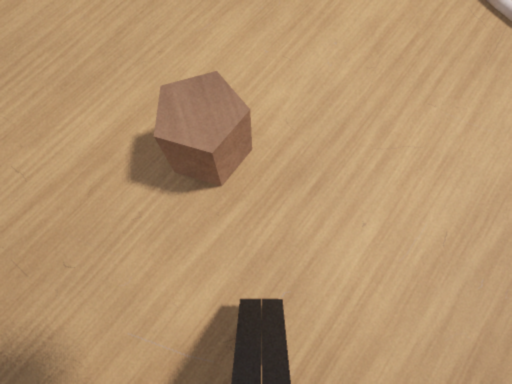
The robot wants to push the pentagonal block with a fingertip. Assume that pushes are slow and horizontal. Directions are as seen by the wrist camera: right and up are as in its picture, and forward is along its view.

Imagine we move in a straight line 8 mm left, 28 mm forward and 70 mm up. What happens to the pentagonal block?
It slides, and turns counterclockwise by about 35° (seen from above).

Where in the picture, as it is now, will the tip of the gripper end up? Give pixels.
(242, 136)
